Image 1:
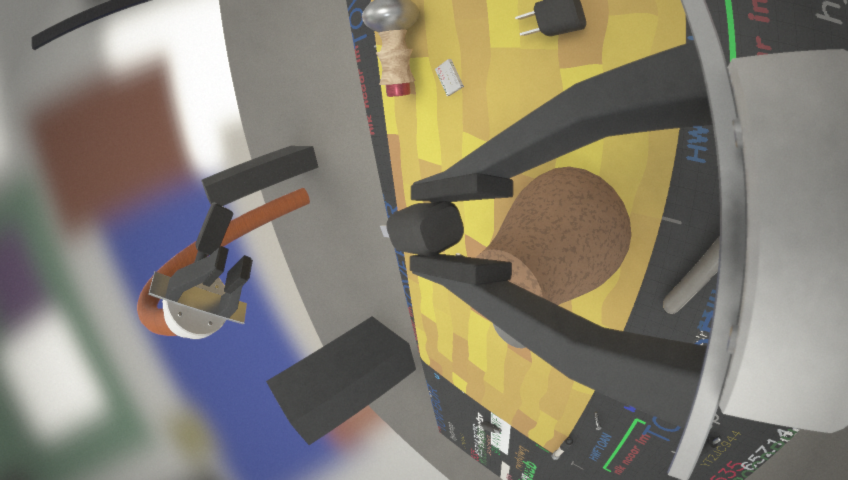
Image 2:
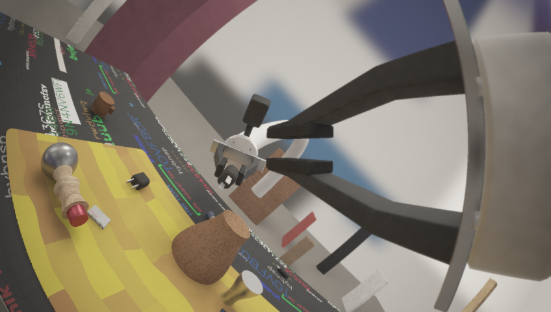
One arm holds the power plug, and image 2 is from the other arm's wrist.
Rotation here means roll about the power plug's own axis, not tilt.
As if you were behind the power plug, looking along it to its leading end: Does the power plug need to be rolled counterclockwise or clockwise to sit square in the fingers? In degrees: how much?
clockwise, 23.7 deg

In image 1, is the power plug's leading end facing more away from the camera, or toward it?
away

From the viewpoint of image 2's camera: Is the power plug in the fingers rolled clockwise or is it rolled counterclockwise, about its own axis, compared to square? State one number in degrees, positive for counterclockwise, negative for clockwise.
-23.7

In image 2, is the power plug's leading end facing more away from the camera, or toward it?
toward
